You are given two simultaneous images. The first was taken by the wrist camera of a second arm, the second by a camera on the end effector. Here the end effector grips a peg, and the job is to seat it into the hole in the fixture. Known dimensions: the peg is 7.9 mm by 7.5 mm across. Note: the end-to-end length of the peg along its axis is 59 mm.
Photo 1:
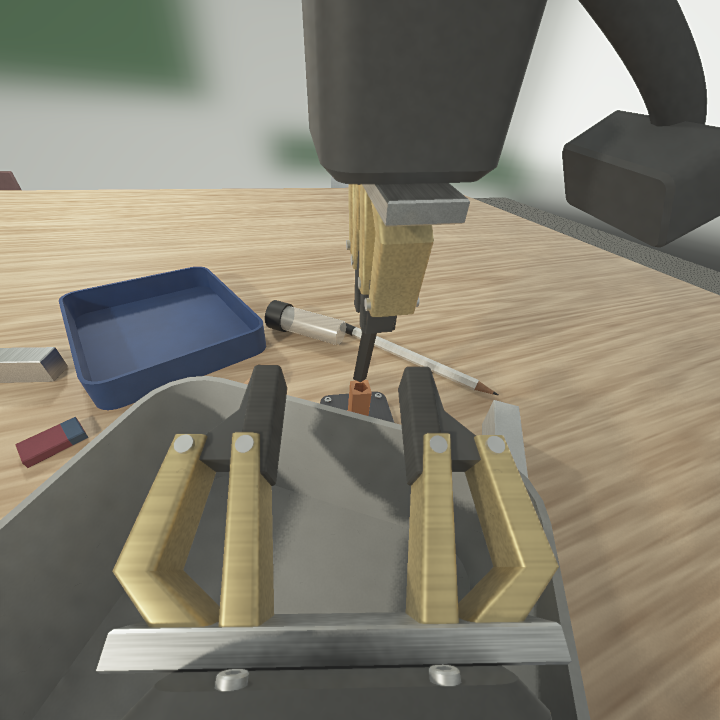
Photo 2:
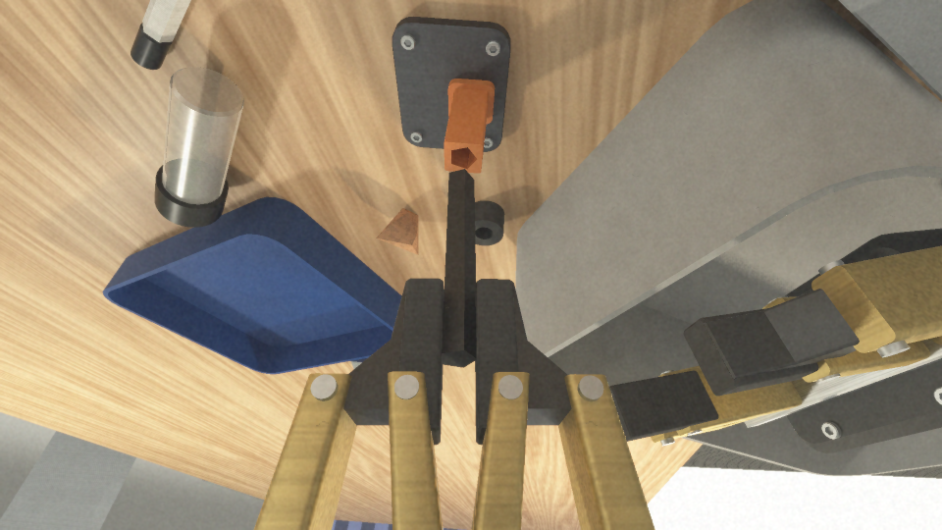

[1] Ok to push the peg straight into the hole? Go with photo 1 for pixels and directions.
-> No. Tilt the peg's tail end 4° left and 4° away from the camera, pivoting on its tip. Move the peg 1.4 mm right. Then guide it straight in.
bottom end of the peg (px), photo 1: (359, 377)
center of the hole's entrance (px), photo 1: (360, 387)
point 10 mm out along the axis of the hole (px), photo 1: (362, 374)
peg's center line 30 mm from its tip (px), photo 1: (367, 337)
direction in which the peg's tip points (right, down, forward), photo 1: [-0.13, 0.72, 0.68]
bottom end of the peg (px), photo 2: (460, 179)
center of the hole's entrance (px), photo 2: (463, 158)
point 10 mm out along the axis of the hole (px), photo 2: (459, 180)
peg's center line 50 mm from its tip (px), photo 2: (458, 323)
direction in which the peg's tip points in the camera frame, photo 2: [-0.01, -0.77, 0.64]
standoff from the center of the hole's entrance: 7.9 mm
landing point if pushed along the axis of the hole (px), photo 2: (462, 161)
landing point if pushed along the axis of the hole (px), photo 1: (358, 387)
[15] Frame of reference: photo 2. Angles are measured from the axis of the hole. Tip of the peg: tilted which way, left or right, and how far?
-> 5° to the left
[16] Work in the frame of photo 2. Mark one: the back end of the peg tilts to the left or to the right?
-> right
